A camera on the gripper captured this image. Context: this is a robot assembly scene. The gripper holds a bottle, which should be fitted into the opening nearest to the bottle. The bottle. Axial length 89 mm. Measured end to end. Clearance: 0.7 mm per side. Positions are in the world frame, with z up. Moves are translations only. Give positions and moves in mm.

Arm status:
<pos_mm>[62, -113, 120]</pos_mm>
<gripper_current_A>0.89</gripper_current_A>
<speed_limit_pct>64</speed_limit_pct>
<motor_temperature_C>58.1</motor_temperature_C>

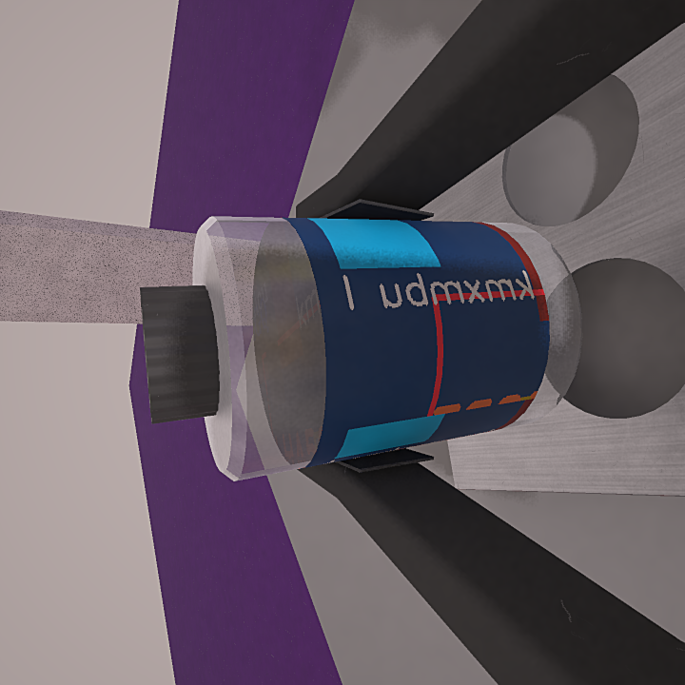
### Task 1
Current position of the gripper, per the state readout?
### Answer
[62, -113, 120]
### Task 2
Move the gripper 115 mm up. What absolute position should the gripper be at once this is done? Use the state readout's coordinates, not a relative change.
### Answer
[62, -113, 235]
